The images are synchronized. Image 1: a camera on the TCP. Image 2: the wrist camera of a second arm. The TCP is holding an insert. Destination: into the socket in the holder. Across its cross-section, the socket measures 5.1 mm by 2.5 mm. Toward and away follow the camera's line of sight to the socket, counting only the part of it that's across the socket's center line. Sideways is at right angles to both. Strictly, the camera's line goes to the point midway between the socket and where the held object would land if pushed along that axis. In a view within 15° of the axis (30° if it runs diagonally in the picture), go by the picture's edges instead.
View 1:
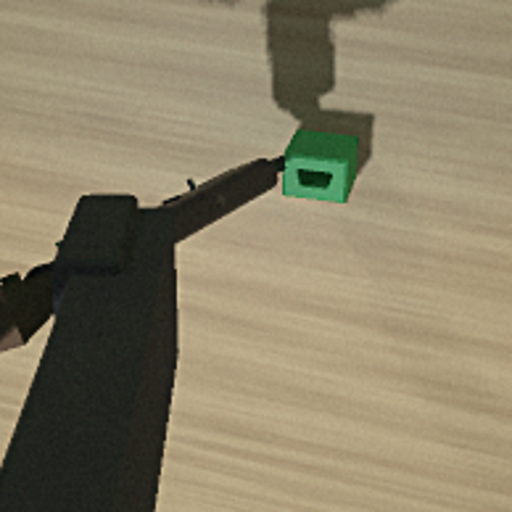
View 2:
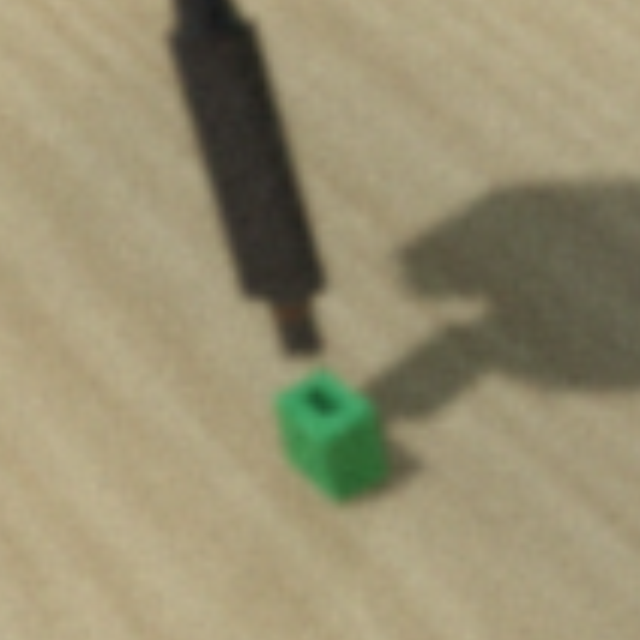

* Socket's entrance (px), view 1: (314, 179)
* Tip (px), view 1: (273, 166)
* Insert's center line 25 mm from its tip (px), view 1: (181, 216)
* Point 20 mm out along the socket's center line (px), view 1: (285, 239)
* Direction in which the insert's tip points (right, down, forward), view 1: [0.53, -0.21, 0.82]
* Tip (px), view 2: (303, 355)
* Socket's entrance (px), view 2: (322, 401)
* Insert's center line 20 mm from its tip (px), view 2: (252, 177)
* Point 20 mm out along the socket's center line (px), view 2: (288, 250)
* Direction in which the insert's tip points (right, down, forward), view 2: [0.18, 0.85, 0.50]
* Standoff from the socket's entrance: 1 mm
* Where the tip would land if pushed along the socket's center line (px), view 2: (305, 365)
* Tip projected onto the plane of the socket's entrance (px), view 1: (275, 162)

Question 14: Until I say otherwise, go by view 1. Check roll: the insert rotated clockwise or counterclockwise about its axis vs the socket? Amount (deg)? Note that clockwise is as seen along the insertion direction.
30 degrees counterclockwise

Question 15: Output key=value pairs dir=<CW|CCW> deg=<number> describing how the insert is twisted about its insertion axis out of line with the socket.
dir=CCW deg=30

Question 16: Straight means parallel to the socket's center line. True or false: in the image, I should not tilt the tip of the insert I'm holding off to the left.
False

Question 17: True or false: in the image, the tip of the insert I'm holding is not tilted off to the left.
True
